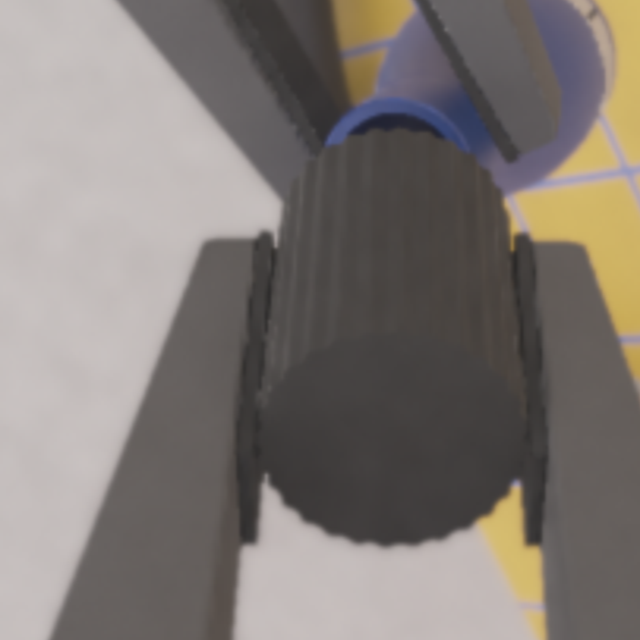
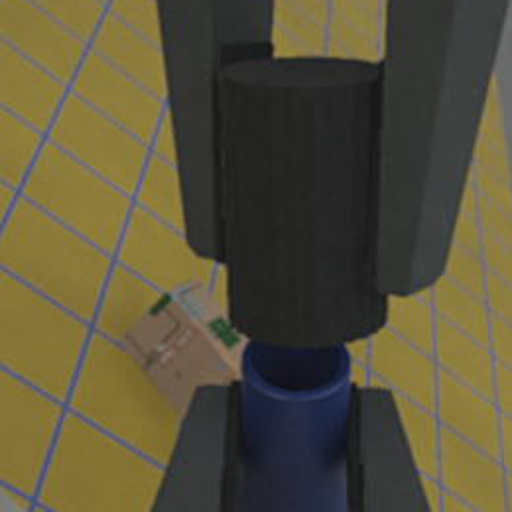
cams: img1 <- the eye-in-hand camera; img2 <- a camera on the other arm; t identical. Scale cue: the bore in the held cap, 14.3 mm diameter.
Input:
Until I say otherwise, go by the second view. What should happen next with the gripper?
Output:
Tilt the held cap's rear end 3° right and 21° to the near side, pivoting on its leading end. Shift the held cap 1 mm left and 4 mm to the near side. Then push it straight on.
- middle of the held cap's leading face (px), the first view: (394, 229)
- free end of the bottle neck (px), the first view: (396, 175)
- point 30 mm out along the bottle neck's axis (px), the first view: (304, 263)
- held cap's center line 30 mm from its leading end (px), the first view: (392, 443)
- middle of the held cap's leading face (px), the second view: (308, 316)
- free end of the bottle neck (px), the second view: (296, 358)
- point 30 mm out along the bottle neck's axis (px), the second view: (304, 156)
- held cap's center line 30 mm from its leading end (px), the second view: (306, 71)
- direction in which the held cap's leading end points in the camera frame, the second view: [0.01, 0.92, 0.40]
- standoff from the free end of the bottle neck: 4 mm
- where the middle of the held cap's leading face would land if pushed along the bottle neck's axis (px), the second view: (307, 338)
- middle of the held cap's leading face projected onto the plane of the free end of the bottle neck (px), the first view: (404, 219)
